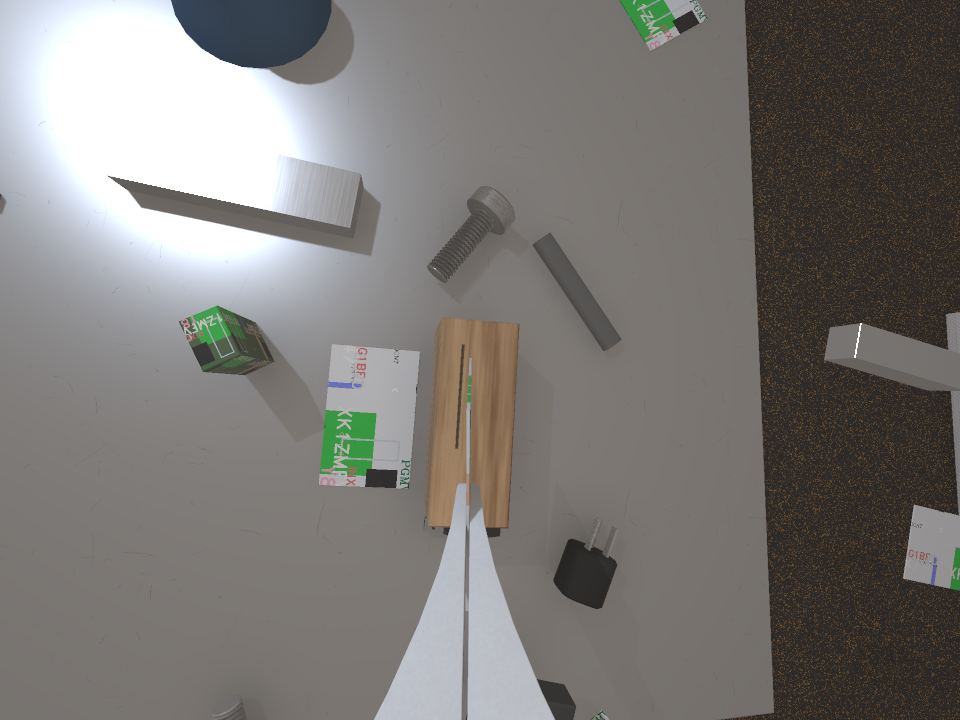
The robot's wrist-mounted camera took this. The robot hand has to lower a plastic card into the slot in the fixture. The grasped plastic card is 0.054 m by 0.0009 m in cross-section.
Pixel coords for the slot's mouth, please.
[460, 396]

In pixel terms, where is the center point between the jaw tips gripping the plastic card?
[468, 487]

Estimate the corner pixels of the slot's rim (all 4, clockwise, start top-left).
[461, 346], [464, 346], [458, 447], [455, 446]

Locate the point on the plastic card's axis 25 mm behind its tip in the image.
[469, 438]

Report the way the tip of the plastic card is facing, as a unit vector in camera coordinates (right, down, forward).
[-0.01, -0.15, 0.99]

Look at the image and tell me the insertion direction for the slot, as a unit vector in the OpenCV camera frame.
[-0.16, 0.06, 0.99]

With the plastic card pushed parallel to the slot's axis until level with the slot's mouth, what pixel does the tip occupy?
[458, 414]

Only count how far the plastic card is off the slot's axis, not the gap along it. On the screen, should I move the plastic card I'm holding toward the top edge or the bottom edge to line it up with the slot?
top

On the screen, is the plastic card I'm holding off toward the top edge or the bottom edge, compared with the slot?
bottom

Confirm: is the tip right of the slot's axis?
no

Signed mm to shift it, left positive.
-0.9 mm

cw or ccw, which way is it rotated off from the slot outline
ccw

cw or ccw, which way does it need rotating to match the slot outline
cw

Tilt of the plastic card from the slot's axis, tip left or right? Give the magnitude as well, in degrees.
8° right

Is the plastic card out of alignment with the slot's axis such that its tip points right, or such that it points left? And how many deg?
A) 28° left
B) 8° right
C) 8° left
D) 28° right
B

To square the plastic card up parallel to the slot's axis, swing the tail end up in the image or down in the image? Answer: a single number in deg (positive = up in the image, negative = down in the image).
12

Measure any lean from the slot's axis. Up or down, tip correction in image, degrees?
Down 12°

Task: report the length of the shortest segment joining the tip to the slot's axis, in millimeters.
9.4

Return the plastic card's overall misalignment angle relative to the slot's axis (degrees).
14
